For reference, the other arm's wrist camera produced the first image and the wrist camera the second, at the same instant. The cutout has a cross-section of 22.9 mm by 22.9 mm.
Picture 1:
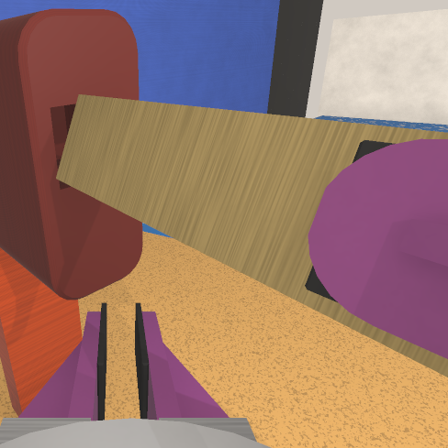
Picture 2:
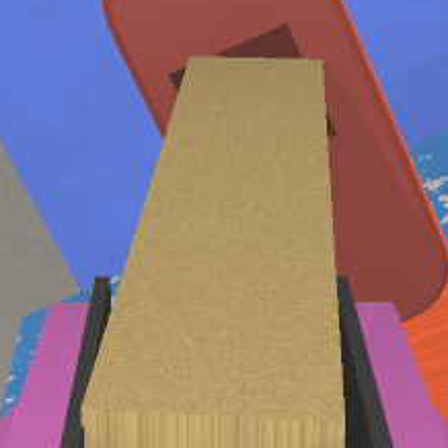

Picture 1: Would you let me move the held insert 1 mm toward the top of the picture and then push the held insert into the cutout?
No. Tilt the held insert's tail end 5° away from the viewer, pivoting on its tip. Twist it 24° anticlockwise, as seen from its tail end. Then make that move, and guide it straight in.
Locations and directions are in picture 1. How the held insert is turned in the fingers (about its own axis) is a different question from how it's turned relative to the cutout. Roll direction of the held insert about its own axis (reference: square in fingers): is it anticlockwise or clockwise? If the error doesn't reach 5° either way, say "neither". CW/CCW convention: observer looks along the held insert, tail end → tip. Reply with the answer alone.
neither
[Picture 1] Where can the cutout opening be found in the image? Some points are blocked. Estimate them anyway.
x=89, y=143
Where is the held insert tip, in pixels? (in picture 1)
x=101, y=148
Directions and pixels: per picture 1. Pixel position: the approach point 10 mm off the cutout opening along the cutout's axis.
x=110, y=148
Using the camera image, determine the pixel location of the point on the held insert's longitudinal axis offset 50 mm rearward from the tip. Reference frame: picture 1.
x=246, y=191
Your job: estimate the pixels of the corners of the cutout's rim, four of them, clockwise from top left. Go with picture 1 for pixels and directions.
x=50, y=107, x=117, y=97, x=121, y=172, x=60, y=189
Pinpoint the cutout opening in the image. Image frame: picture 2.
x=253, y=105
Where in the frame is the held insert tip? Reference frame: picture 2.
x=254, y=119
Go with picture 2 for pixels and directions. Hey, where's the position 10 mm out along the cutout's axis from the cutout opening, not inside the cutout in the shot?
x=255, y=124
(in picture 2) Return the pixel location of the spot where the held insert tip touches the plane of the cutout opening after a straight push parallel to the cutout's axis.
x=253, y=108
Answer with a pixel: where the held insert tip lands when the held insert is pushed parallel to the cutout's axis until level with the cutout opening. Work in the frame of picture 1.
x=88, y=145
